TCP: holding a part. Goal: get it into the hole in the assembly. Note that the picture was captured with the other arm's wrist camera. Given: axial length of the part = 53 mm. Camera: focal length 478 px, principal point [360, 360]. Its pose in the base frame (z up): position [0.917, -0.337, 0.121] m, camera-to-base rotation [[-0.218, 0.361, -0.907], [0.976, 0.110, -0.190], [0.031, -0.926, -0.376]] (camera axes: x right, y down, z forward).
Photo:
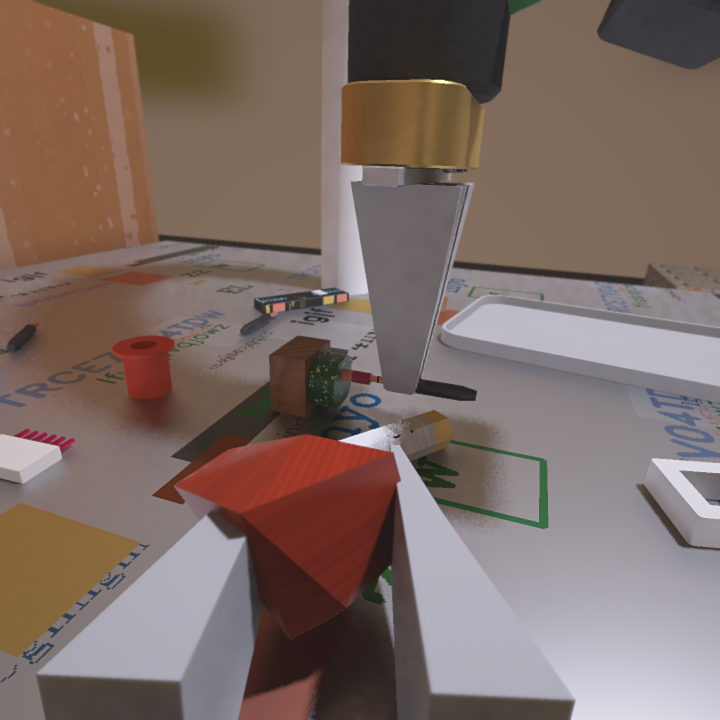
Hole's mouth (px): [370, 379]
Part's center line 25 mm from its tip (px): [418, 386]
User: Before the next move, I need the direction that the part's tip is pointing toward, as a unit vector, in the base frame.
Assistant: [-0.11, -0.99, 0.00]
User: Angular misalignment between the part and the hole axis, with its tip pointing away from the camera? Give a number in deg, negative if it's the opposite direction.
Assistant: 0
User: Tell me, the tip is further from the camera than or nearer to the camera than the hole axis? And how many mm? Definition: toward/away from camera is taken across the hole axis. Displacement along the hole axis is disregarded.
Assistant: 2.0 mm nearer
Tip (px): [370, 378]
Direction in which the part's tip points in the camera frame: [-0.95, -0.15, 0.29]
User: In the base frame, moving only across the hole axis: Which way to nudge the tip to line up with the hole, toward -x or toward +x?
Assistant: -x
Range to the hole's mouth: 24.6 cm
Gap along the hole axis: 0.2 mm
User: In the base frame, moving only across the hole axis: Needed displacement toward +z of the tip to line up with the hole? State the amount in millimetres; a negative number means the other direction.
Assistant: -1.3
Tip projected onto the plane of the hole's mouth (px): [369, 378]
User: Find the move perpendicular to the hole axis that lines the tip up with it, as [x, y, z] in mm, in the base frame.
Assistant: [-1.6, 0.2, -1.3]
